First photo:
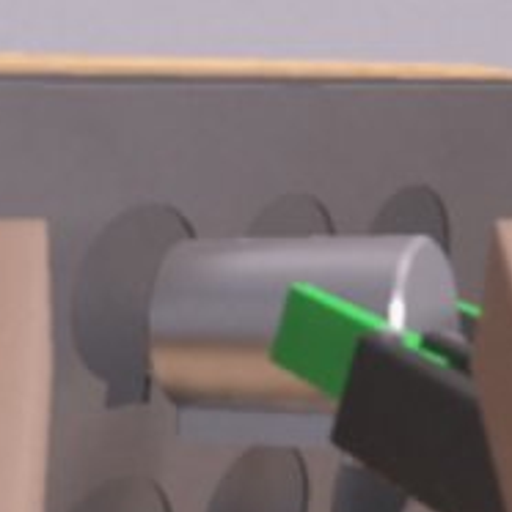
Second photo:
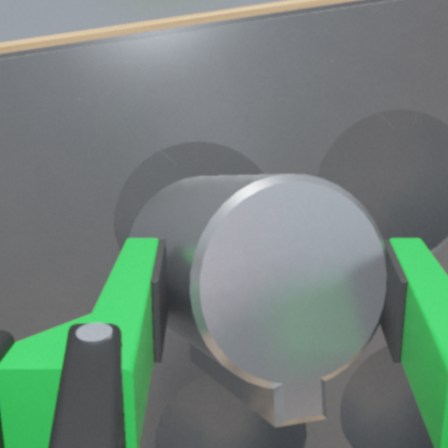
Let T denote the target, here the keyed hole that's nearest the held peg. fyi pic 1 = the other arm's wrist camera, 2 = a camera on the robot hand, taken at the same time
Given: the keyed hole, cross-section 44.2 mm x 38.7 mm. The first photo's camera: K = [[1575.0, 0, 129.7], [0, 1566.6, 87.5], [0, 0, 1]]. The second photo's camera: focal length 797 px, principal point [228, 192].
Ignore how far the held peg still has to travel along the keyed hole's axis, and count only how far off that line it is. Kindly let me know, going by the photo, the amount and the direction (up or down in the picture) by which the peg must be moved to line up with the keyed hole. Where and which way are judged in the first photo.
Up, 3 mm
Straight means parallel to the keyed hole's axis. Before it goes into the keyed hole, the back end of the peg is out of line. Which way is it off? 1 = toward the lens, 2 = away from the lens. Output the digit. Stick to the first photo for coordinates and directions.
2
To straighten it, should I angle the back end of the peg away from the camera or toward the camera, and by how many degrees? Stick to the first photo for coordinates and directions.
Toward the camera, 11 degrees
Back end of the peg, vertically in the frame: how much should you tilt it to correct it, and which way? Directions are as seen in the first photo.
16°, down
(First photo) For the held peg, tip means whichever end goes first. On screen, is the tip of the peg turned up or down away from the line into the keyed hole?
down
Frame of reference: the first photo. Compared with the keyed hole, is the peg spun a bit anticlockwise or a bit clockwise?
clockwise
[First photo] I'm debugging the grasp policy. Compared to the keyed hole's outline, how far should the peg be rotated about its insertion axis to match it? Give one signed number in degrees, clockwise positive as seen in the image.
-8°
